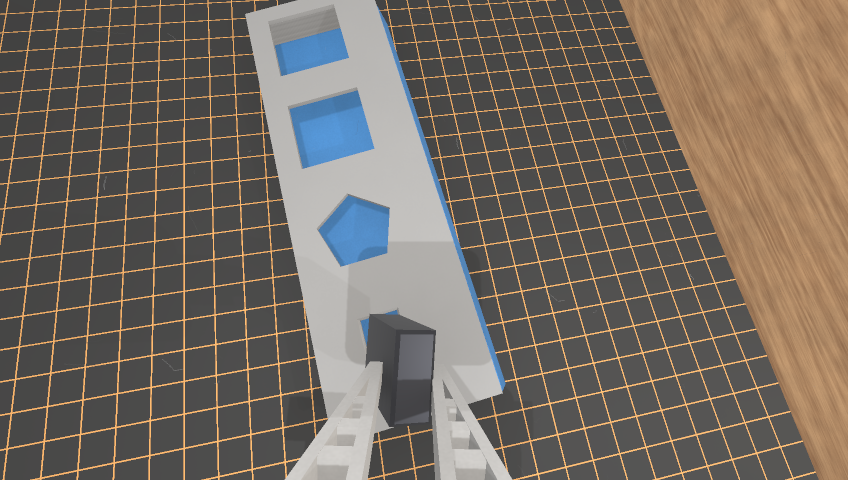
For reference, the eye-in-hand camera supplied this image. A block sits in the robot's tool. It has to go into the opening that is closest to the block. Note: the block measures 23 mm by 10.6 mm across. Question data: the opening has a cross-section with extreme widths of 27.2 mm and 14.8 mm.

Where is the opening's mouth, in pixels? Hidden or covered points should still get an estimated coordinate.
(387, 350)
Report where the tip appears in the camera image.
(381, 347)
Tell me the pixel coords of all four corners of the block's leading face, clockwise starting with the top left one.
(371, 316), (395, 317), (391, 378), (366, 379)
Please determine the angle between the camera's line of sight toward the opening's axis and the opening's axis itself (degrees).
8.1
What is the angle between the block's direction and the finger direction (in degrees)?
24.8
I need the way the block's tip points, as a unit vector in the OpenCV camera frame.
[-0.32, 0.09, 0.94]
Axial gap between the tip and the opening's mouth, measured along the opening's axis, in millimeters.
Unclear when looking along the axis: roughly 3 to 18 mm. A look from the side would help.
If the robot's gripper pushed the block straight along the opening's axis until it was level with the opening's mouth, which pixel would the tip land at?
(385, 346)
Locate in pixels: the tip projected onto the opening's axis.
(382, 352)
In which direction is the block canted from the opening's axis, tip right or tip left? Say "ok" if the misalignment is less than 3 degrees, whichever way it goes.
left
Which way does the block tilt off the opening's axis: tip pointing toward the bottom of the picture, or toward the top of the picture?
up
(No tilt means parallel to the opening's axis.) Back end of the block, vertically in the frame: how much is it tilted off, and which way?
8.8°, down
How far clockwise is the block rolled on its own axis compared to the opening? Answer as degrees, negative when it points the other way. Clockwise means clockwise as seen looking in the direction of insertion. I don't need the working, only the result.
18.8
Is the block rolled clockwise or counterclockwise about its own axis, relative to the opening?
clockwise
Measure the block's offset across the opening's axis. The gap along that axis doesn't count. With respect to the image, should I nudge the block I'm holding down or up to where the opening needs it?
down
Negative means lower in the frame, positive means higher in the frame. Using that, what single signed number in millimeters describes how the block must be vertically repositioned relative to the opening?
-1.5 mm
